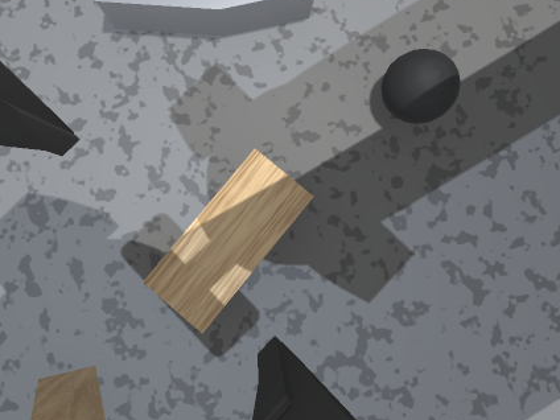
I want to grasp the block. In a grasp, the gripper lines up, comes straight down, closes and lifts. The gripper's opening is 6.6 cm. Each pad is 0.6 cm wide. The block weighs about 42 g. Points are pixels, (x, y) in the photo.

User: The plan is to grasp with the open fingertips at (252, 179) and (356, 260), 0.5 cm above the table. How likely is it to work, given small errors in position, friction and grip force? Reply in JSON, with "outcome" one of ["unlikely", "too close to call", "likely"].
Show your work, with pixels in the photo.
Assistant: Way in: a finger hits the block at (255, 169).
Answer: {"outcome": "unlikely"}
